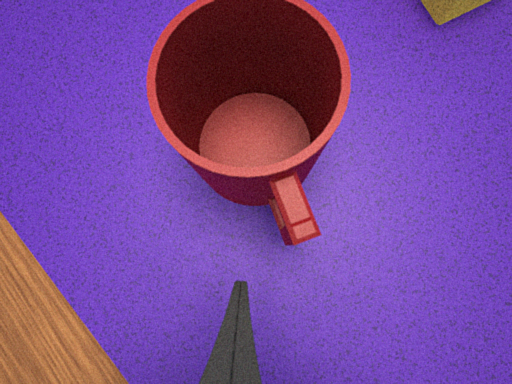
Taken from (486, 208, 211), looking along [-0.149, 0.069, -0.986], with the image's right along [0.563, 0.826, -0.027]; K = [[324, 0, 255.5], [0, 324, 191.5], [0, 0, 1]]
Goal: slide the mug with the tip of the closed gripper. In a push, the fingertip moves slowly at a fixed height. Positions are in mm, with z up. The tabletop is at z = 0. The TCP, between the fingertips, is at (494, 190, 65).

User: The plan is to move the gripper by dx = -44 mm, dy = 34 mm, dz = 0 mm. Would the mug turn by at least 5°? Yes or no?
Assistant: No
